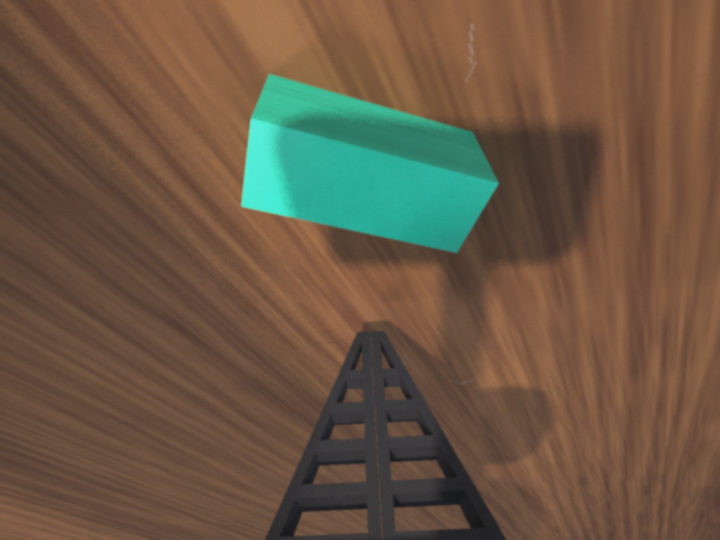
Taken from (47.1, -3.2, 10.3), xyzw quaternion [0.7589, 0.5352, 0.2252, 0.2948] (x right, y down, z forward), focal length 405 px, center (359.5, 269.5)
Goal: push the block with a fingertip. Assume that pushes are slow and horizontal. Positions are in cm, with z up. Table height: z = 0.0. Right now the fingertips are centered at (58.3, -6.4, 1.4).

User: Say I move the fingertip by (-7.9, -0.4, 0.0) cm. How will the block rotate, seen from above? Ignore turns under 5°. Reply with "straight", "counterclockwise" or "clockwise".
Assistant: clockwise

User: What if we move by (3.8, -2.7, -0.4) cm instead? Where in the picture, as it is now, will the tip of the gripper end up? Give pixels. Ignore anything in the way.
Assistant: (339, 389)

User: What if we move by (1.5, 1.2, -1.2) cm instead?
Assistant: (408, 325)

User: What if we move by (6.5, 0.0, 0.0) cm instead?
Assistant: (414, 415)

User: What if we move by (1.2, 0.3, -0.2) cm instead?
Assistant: (386, 346)

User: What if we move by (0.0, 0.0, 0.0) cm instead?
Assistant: (370, 334)

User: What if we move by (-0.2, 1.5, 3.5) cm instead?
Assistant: (425, 416)
